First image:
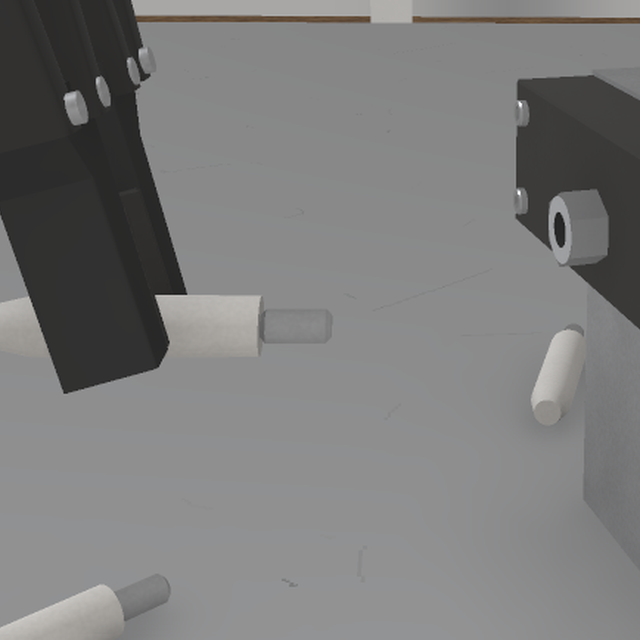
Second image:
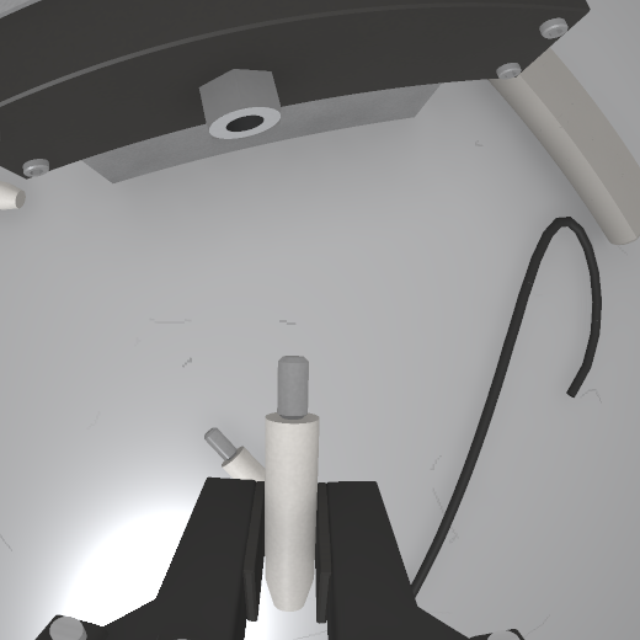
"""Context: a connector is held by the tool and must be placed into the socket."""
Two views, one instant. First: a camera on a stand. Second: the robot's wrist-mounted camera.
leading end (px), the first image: (331, 326)
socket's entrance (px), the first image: (560, 229)
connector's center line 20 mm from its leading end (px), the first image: (202, 326)
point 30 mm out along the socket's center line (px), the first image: (383, 247)
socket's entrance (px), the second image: (245, 123)
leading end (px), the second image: (293, 356)
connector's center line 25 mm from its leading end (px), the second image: (291, 488)
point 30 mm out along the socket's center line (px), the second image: (289, 311)
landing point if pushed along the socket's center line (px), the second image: (244, 150)
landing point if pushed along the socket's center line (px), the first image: (557, 299)

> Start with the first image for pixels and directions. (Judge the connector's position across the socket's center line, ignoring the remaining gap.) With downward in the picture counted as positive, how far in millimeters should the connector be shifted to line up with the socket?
-11.7 mm

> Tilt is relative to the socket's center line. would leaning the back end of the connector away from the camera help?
no

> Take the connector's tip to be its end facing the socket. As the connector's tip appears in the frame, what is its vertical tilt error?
Tip tilted down

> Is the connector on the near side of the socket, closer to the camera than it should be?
No

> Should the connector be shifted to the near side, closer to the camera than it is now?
Yes
